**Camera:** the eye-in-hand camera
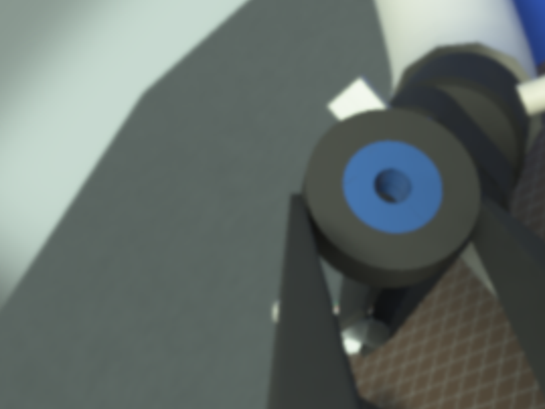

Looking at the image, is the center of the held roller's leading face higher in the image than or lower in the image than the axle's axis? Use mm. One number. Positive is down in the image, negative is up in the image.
-26
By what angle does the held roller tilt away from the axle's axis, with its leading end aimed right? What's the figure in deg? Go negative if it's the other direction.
2.8
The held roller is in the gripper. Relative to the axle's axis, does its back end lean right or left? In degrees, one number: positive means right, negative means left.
-2.8
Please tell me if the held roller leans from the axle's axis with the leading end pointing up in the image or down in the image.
Down
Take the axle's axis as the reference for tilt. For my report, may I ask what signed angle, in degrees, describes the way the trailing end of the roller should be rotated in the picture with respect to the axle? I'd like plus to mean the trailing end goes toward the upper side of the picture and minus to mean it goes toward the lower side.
-17.1°
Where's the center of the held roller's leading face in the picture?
[381, 209]
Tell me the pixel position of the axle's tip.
[377, 334]
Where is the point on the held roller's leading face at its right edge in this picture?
[463, 208]
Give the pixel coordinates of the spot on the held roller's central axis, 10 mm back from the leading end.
[390, 190]
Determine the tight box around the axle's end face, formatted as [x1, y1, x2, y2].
[366, 324, 387, 345]
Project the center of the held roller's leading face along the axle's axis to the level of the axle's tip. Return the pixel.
[367, 213]
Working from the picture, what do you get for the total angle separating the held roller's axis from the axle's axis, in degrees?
17.4
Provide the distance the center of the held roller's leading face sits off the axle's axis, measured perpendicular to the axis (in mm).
26
